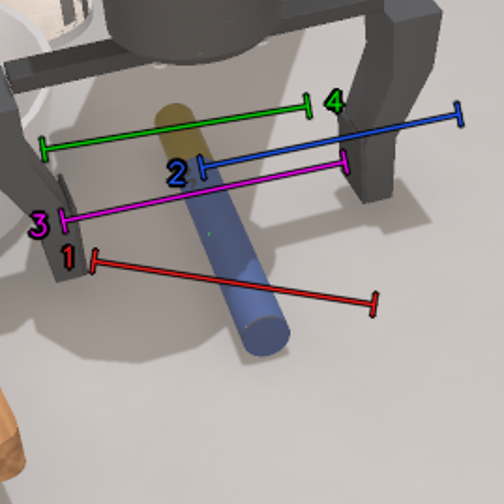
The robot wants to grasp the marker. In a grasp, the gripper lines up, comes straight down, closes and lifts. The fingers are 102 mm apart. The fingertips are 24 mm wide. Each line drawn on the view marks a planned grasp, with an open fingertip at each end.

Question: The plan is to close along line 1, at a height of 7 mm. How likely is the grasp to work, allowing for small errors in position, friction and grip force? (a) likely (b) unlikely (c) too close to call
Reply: a
